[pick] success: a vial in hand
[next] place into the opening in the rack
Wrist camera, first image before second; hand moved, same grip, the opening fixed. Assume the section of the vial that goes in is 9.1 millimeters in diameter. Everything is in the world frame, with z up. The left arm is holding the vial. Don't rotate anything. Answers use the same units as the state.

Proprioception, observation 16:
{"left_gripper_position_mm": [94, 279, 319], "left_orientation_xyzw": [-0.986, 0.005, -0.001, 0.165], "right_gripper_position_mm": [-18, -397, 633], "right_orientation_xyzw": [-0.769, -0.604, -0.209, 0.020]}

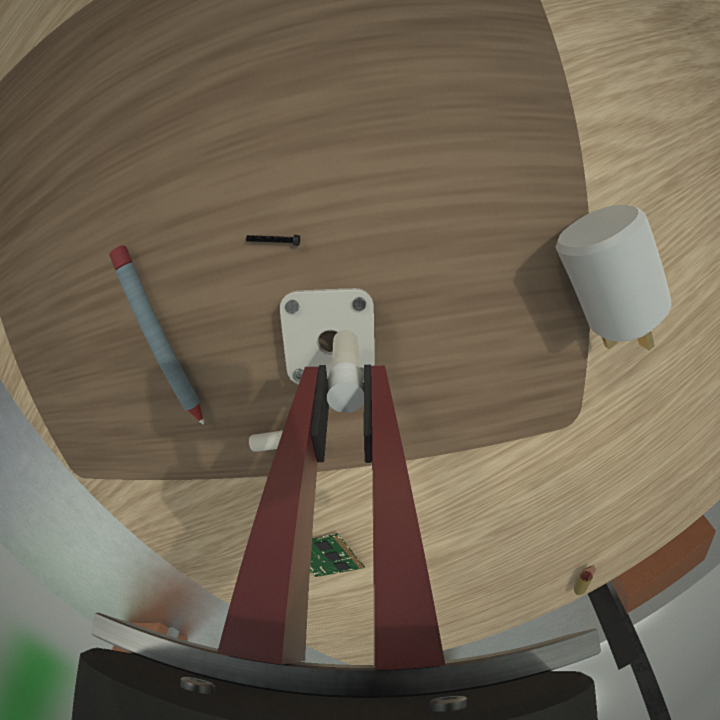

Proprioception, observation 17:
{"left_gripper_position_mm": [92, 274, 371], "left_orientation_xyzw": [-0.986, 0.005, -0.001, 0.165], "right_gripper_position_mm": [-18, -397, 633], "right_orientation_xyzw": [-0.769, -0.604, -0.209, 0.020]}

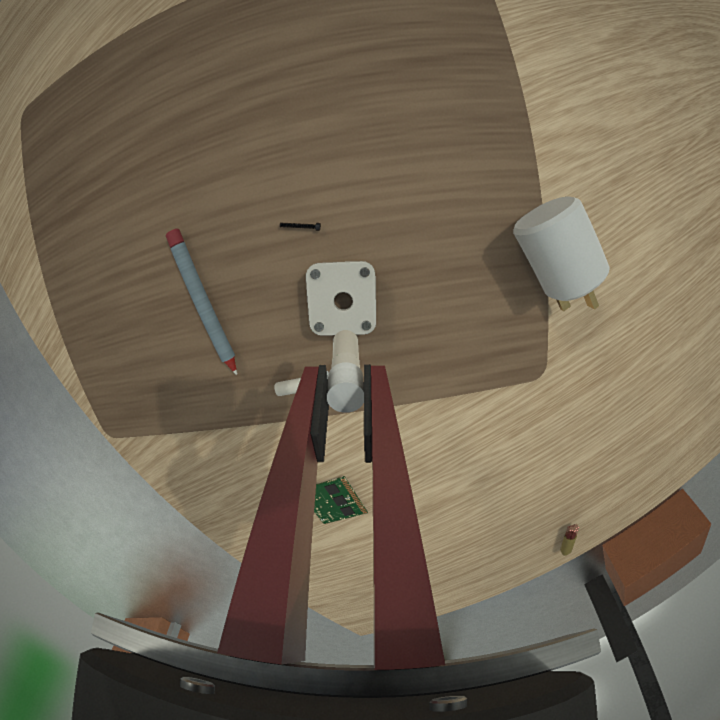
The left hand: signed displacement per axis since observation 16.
[-2, -5, 52]
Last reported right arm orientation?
[-0.769, -0.604, -0.209, 0.020]
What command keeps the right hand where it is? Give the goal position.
[-18, -397, 633]
